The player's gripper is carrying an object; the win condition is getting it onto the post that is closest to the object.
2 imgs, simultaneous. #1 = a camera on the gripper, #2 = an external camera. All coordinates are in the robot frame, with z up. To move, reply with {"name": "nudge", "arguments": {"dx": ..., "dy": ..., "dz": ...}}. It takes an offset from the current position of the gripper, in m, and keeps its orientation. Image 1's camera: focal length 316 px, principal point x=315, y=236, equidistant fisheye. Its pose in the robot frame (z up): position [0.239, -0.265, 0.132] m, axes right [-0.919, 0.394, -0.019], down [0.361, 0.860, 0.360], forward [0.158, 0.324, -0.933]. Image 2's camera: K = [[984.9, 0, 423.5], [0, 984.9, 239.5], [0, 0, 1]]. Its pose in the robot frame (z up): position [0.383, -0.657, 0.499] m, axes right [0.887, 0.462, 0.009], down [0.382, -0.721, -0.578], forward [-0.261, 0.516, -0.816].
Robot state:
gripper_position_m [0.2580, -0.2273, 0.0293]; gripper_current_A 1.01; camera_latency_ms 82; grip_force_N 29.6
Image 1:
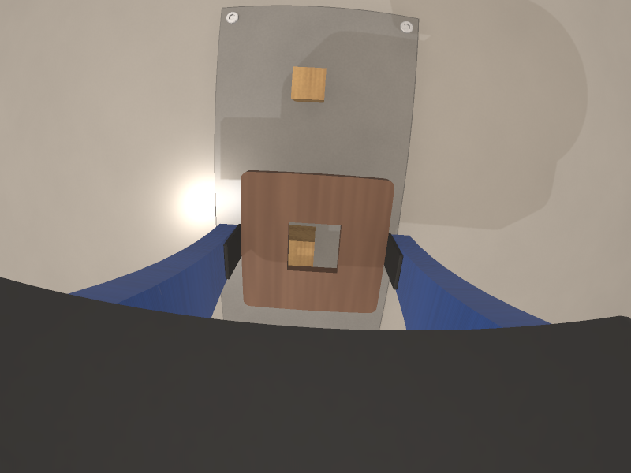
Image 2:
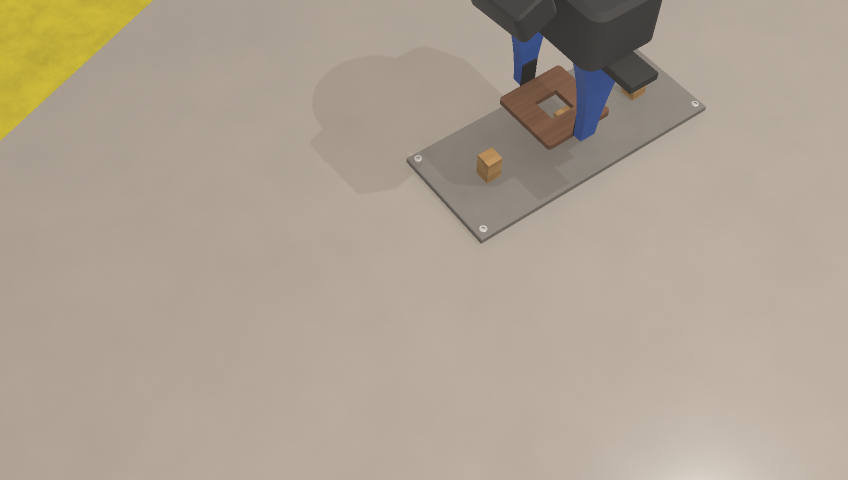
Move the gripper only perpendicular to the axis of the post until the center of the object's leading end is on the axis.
{"name": "nudge", "arguments": {"dx": 0.0078, "dy": 0.0035, "dz": 0.0000}}
